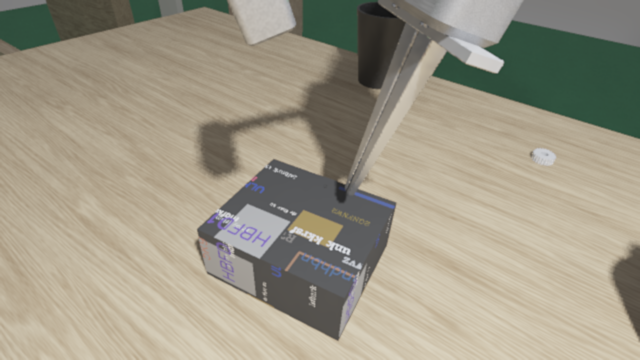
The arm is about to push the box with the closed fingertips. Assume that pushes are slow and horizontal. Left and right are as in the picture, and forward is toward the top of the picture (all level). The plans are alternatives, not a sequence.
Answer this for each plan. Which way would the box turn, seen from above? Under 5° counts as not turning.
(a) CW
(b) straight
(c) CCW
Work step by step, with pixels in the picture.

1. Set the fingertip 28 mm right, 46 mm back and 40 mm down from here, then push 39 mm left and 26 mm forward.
Center of mass: (301, 238)
Path: (388, 280) to (330, 249)
Looking along the push, its line passes 1 mm left of the center of mass.
That leaves almost no lever to turn it.
Answer: b

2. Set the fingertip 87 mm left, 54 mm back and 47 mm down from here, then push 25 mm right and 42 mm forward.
Center of mass: (301, 238)
Path: (218, 293) to (263, 246)
Looking along the push, its line passes 21 mm left of the center of mass.
Pushing on the left turns it clockwise.
Answer: a

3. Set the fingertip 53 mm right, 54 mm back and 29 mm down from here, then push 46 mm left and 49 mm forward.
Center of mass: (301, 238)
Path: (430, 281) to (355, 225)
Looking along the push, its line passes 28 mm right of the center of mass.
Pushing on the right turns it counterclockwise.
Answer: c

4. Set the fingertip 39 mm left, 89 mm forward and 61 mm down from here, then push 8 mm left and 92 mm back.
Center of mass: (301, 238)
Path: (299, 179) to (284, 250)
Looking along the push, its line passes 13 mm right of the center of mass.
Pushing on the right turns it counterclockwise.
Answer: c

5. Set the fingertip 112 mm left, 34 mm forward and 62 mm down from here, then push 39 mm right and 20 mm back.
Center of mass: (301, 238)
Path: (213, 216) to (254, 235)
Looking along the push, its line passes 3 mm right of the center of mass.
That leaves almost no lever to turn it.
Answer: b
